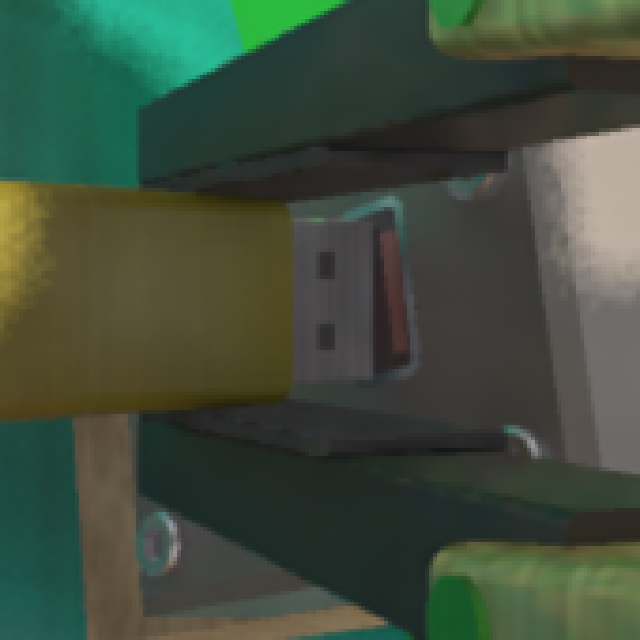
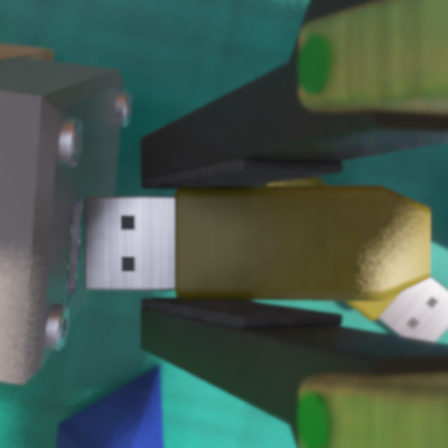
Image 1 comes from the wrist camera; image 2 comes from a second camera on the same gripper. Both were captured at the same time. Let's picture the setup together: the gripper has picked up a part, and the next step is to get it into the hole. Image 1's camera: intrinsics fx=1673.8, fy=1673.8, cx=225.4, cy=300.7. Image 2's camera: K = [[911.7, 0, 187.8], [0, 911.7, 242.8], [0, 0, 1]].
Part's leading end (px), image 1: (351, 301)
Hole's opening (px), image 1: (378, 292)
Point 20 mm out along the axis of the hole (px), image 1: (187, 254)
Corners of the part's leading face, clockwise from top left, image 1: (329, 223), (375, 221), (375, 380), (329, 378)
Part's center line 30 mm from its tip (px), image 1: (54, 301)
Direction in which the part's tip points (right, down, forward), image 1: [0.68, 0.00, 0.73]
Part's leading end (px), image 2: (88, 243)
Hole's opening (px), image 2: (74, 248)
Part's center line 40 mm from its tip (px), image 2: (399, 243)
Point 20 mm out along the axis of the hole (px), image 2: (227, 268)
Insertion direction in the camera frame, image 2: [-0.99, -0.13, 0.06]
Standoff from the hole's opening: 1.5 mm
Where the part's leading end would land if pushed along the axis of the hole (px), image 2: (77, 241)
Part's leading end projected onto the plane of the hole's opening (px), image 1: (364, 303)
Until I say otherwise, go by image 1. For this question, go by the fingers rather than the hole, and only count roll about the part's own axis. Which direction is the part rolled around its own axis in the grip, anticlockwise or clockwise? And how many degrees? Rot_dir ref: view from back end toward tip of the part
0°
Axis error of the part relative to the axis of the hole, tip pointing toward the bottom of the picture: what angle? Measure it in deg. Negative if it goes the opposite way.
-7
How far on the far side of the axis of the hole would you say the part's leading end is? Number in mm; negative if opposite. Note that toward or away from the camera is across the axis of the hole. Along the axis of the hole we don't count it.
1.1
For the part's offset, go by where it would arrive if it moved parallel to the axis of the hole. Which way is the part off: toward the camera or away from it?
Away from the camera, 1.1 mm.
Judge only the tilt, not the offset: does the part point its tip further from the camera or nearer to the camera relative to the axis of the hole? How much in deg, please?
Further, 4°
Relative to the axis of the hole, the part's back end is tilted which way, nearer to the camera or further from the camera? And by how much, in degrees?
Nearer, 4°
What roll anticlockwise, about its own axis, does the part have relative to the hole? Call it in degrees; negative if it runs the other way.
-14
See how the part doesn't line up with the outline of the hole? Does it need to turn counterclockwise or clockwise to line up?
counterclockwise
